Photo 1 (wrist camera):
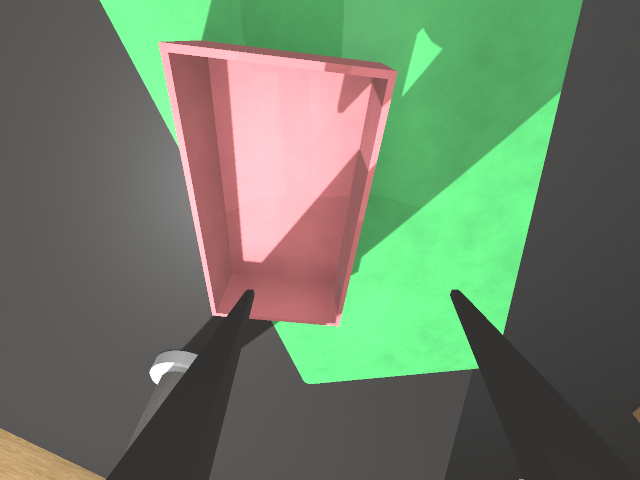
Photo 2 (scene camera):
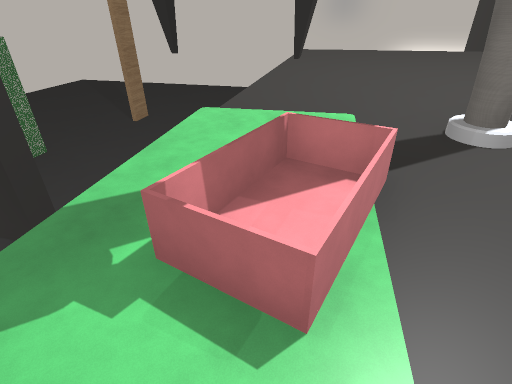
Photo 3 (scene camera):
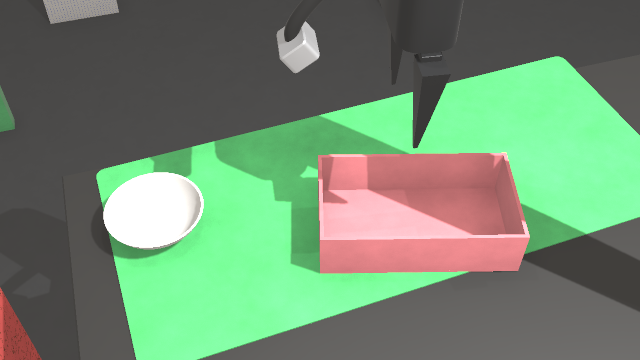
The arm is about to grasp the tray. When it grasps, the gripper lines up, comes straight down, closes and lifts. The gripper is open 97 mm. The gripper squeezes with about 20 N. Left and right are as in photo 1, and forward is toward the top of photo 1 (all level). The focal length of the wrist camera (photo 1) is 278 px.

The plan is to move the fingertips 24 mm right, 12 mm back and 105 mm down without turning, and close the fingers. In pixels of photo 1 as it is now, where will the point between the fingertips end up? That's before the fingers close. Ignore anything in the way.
[371, 208]

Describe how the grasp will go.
It's held firmly, and lifts cleanly.

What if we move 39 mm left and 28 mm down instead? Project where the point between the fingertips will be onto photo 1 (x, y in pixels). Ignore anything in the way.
[280, 255]

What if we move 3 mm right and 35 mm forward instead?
[364, 234]

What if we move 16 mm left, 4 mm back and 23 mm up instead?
[317, 336]

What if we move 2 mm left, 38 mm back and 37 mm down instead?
[340, 291]

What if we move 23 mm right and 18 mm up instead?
[404, 322]

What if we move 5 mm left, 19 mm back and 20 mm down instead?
[338, 288]

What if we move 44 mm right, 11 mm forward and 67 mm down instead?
[412, 206]

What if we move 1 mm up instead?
[351, 293]
